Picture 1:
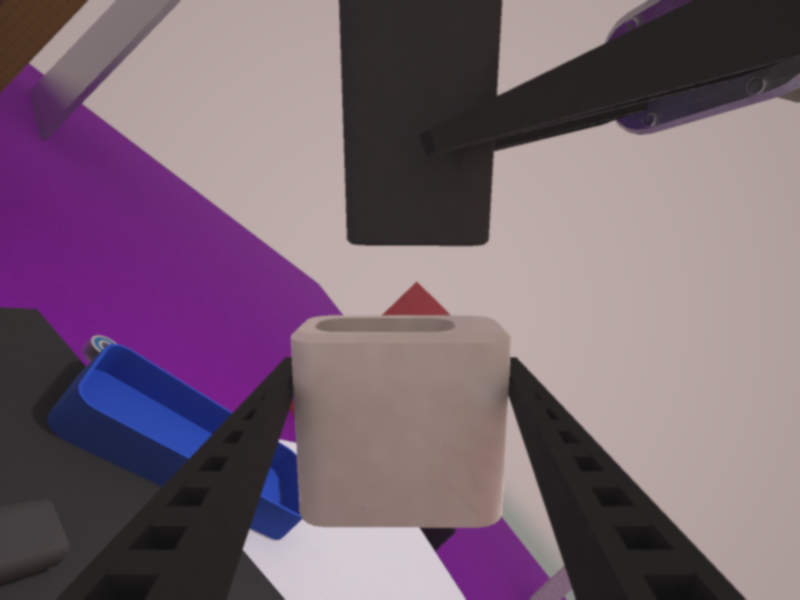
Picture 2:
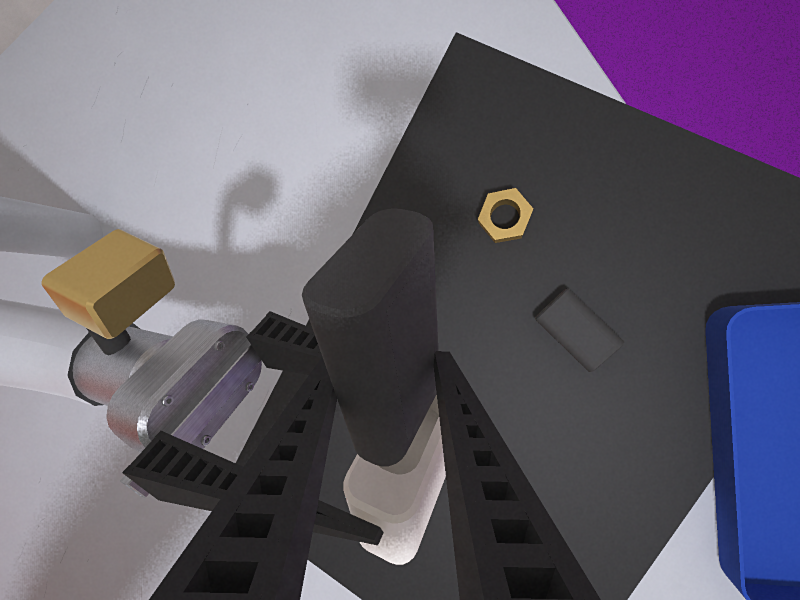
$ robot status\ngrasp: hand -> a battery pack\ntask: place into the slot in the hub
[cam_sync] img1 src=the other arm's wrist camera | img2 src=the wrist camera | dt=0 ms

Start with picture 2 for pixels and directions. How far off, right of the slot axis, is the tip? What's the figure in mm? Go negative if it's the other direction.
-3.2

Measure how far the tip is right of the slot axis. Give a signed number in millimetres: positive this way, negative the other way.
-3.2

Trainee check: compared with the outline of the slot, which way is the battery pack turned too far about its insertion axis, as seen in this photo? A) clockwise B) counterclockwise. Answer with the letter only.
A

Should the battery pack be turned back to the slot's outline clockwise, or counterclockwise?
counterclockwise

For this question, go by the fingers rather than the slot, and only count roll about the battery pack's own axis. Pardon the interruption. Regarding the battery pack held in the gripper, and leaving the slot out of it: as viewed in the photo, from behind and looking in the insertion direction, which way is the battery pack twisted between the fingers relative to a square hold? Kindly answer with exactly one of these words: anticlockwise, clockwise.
clockwise

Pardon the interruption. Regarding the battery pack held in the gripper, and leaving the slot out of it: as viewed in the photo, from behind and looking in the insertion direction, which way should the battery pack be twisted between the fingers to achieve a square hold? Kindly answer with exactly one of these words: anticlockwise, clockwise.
anticlockwise

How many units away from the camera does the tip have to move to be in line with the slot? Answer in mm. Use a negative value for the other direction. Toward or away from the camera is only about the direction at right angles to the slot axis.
+7.8

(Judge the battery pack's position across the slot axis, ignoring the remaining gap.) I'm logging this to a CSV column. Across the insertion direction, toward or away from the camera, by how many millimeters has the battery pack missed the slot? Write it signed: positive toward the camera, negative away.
7.8

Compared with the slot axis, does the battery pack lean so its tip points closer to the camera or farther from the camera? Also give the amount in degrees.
closer, 2°

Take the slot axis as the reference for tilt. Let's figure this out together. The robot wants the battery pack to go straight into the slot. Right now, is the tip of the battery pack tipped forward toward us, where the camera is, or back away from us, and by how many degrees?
Forward toward us, 2 degrees.
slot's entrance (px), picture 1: (385, 324)
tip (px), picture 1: (417, 242)
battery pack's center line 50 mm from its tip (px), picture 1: (419, 23)
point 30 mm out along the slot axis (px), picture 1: (384, 210)
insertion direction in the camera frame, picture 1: [0.00, 0.98, 0.19]
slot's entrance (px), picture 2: (409, 424)
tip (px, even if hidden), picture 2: (399, 412)
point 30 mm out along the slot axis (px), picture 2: (408, 375)
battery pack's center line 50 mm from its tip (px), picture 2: (378, 293)
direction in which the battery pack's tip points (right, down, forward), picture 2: [0.09, 0.71, 0.70]
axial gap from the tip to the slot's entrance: 21.7 mm
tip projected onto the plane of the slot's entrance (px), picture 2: (400, 444)
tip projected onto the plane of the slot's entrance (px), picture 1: (416, 324)

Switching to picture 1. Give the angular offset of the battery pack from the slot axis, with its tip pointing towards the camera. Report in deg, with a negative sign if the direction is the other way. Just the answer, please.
-5

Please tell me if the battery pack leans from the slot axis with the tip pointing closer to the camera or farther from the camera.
farther
